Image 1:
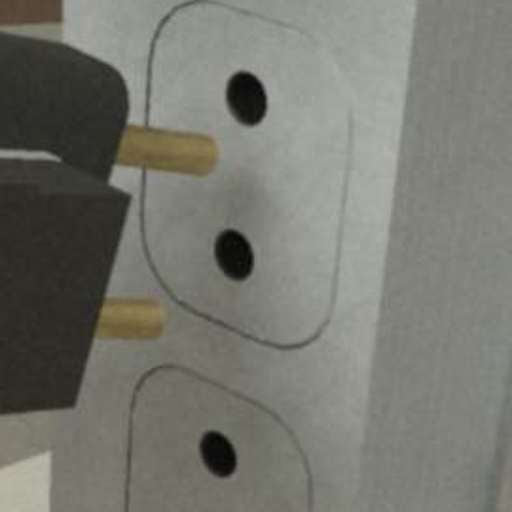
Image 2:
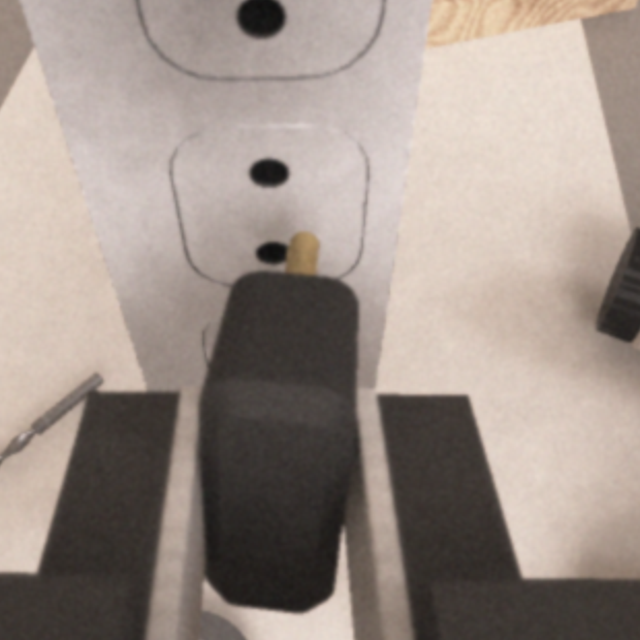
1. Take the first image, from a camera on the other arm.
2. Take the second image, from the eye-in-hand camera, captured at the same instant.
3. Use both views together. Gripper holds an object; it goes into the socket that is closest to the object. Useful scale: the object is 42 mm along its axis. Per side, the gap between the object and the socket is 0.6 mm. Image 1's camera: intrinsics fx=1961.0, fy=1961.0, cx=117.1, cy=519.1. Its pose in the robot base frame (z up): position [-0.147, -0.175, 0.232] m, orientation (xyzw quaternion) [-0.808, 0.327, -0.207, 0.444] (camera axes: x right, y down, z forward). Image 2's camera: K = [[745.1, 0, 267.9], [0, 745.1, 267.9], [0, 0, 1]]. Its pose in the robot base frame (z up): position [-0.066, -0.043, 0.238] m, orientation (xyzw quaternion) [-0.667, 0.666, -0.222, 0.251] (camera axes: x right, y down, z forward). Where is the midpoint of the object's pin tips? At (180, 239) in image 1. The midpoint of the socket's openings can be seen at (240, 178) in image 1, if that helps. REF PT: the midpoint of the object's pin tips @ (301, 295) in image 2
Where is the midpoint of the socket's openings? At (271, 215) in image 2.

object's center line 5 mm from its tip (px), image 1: (148, 236)
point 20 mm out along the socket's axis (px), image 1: (118, 222)
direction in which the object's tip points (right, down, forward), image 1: [0.72, -0.04, 0.70]
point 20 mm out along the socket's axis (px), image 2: (269, 315)
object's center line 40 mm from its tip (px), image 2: (271, 510)
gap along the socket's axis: 15.0 mm
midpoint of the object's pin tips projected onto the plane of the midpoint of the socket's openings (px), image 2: (300, 222)
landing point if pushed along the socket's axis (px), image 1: (270, 205)
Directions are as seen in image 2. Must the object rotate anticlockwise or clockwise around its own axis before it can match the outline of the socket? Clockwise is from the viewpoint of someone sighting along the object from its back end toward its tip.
anticlockwise
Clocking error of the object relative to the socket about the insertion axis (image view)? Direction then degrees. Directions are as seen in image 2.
CW 2.5 deg
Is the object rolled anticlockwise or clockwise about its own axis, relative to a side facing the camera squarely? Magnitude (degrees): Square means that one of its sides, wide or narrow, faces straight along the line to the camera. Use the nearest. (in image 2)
anticlockwise, 3.6 deg
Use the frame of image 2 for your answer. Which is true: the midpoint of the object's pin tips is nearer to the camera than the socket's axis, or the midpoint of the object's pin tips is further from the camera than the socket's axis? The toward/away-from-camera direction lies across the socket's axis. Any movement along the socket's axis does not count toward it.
further
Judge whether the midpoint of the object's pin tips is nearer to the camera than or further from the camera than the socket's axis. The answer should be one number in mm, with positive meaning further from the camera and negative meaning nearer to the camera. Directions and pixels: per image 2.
1.7
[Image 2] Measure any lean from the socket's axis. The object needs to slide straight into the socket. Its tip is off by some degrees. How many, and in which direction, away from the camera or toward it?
17.5 degrees, away from the camera.
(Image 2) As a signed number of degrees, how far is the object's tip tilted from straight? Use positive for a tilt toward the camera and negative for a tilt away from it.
-17.5°
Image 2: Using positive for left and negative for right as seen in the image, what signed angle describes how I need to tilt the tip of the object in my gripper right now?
5.6°
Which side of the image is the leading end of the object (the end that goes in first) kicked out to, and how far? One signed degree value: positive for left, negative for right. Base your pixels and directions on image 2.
-5.6°
